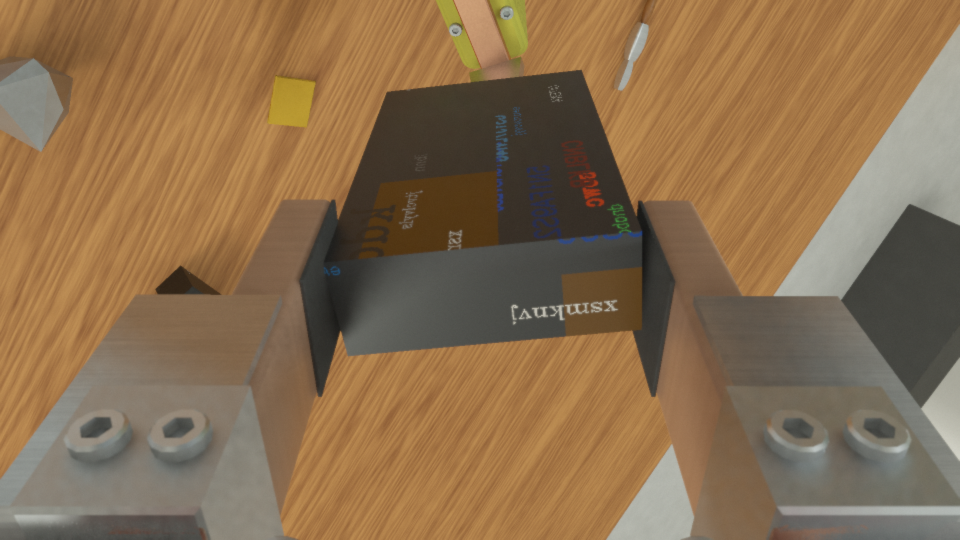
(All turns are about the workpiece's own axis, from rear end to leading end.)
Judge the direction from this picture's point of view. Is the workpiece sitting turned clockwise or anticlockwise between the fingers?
Anticlockwise
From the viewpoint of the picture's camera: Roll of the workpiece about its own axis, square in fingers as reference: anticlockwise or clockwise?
Anticlockwise
